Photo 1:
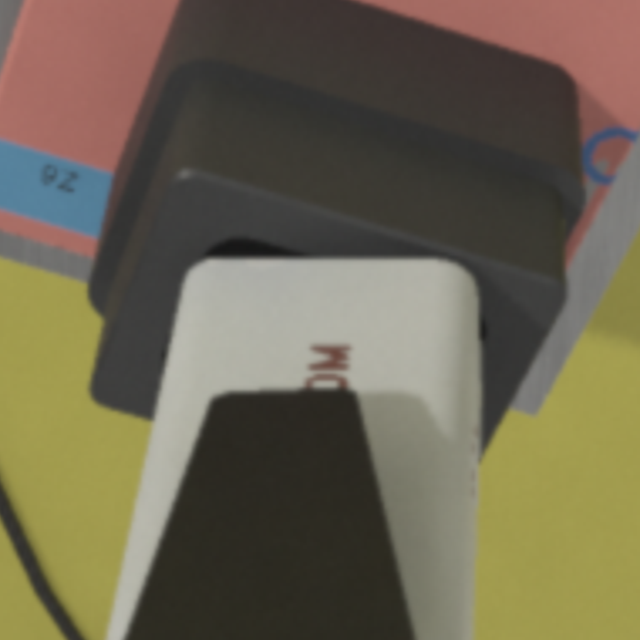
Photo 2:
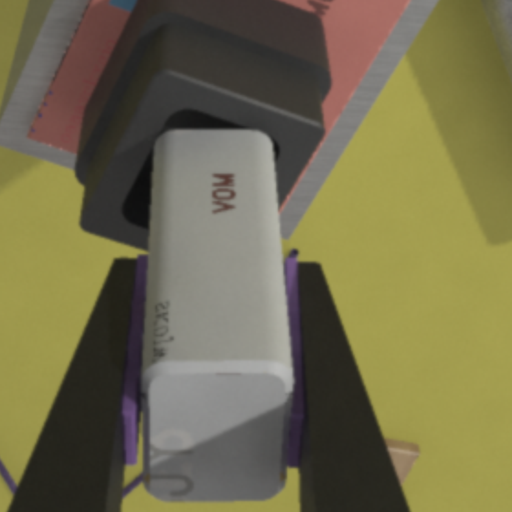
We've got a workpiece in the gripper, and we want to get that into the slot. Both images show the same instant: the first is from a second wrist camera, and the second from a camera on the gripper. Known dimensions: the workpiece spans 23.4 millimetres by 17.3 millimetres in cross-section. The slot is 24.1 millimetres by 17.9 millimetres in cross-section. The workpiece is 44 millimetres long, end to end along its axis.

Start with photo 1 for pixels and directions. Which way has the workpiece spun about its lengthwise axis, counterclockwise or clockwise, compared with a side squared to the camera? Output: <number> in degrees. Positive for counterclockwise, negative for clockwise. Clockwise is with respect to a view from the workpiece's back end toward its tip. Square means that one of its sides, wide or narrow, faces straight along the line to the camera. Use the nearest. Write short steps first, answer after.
Across its tip, its midline runs from (203,333) to (467,335)
Square to the camera, that would run from (203,317) to (467,351)
So it's rolled about 9° counterclockwise
Final answer: 9

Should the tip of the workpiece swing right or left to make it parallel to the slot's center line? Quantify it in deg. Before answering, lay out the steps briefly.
Tip at (334,334)
10 mm back along its center line: (324,423)
If it were straight, that would be at (327,424)
The difference has a component of 3.7 px left
At about 12.98 px/mm, that's 3.7 / 12.98 = 0.3 mm
Its back end leans asin(0.3 / 10) = 2° that way, so its tip points right
Final answer: 2° left

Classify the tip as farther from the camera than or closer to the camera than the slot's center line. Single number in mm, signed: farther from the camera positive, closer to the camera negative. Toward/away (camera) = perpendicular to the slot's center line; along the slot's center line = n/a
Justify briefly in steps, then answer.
Photo 1: tip at (334,334), slot at (322,348)
Photo 2: tip at (212,189), slot at (199,180)
Let g be the gap along the axis, d the offset away from photo 1's camera, and s the offset to the right in photo 1
s ≈ 0.9 mm
In photo 1 it looks -1.2 mm out along the axis: 0.69 g + 0.73 d = -1.2
In photo 2 it looks 2.0 mm across the axis (right is positive): -0.99 d - 0.13 s = 2.0
Solving: g = 0.5 mm, d = -2.1 mm
Final answer: -2.1

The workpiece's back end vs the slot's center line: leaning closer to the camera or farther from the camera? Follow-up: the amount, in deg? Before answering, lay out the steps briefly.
Tip at (334,334)
10 mm back along its center line: (324,423)
If it were straight, that would be at (327,424)
The difference has a component of 0.7 px closer to the camera
At about 9.45 px/mm, that's 0.7 / 9.45 = 0.1 mm
Its back end leans asin(0.1 / 10) = 1° that way, so its tip points farther from the camera
Final answer: 1° closer

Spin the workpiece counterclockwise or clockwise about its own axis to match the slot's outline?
clockwise

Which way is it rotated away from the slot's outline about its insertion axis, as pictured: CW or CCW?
CCW
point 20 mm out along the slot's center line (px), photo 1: (305,539)
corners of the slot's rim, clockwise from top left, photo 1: (215,226), (499,313), (422,461), (150,382)
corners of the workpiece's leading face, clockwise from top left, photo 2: (161,131), (266,131), (261,244), (161,244)
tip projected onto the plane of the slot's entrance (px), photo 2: (212,187)
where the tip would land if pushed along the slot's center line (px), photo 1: (335,329)

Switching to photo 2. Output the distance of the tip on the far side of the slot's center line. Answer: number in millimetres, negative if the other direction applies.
1.2
